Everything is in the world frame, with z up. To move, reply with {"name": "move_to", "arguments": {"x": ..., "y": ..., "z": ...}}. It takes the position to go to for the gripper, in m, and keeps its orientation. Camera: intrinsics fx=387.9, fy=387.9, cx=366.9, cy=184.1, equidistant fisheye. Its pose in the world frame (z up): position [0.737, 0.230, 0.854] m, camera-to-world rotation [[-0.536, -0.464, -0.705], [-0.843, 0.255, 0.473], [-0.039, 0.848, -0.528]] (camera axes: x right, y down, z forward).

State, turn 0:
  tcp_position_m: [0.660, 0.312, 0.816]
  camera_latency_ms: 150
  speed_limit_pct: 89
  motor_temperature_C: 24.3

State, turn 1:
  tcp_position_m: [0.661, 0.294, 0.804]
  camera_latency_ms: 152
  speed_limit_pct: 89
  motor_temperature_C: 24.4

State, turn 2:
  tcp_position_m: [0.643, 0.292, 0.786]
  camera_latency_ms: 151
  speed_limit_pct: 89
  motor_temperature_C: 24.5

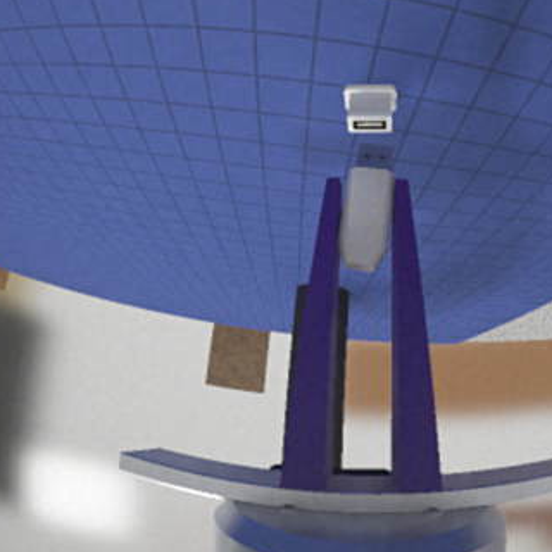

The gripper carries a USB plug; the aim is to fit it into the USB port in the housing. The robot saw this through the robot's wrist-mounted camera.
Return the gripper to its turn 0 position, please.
{"name": "move_to", "arguments": {"x": 0.660, "y": 0.312, "z": 0.816}}
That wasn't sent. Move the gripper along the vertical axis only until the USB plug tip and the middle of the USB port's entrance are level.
{"name": "move_to", "arguments": {"x": 0.643, "y": 0.292, "z": 0.774}}
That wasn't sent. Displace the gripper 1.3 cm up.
{"name": "move_to", "arguments": {"x": 0.643, "y": 0.292, "z": 0.799}}
